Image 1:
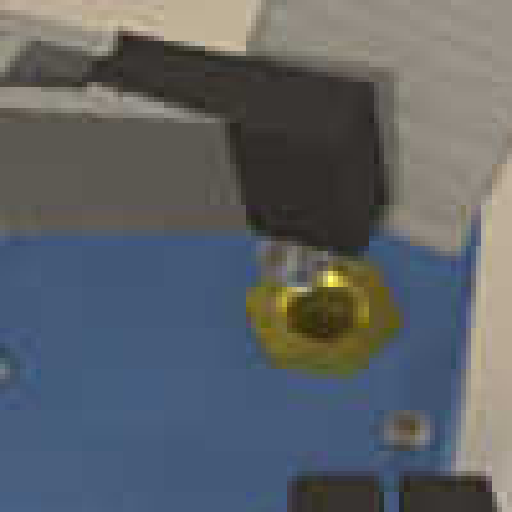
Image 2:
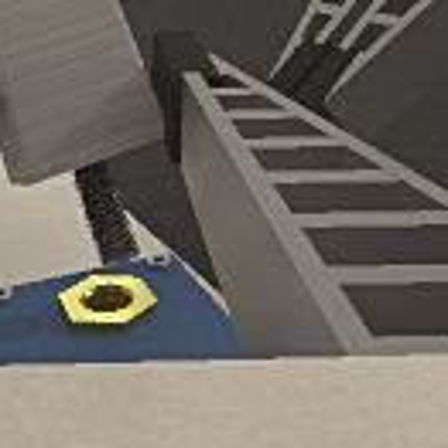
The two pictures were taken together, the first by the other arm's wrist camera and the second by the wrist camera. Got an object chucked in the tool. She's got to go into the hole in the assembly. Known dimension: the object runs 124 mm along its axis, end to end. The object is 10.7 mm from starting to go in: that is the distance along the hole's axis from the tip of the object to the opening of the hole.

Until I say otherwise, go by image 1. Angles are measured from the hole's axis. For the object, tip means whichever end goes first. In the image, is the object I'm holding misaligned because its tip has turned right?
No

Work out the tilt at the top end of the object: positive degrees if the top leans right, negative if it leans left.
+20.9°

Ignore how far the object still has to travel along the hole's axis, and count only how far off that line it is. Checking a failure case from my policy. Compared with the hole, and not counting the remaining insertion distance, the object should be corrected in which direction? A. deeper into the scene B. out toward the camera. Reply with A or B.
A

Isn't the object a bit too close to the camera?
Yes

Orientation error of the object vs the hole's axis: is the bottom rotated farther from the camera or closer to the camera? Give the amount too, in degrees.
Closer, 6.4°

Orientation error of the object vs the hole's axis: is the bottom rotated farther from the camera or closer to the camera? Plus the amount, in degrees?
Closer, 6.4°

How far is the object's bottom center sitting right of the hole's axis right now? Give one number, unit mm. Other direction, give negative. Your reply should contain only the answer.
-4.4

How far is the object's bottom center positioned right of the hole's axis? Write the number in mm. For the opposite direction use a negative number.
-4.4
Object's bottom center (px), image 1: [290, 266]
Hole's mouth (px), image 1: [322, 307]
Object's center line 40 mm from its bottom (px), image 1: [401, 33]
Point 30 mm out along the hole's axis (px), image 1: [322, 152]
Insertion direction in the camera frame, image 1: [-0.04, 0.63, 0.78]
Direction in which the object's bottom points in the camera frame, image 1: [-0.39, 0.67, 0.64]
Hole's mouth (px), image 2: [107, 298]
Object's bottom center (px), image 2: [121, 260]
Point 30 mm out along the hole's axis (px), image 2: [96, 175]
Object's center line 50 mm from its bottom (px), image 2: [49, 52]
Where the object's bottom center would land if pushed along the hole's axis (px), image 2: [124, 303]
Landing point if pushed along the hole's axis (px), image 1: [291, 318]
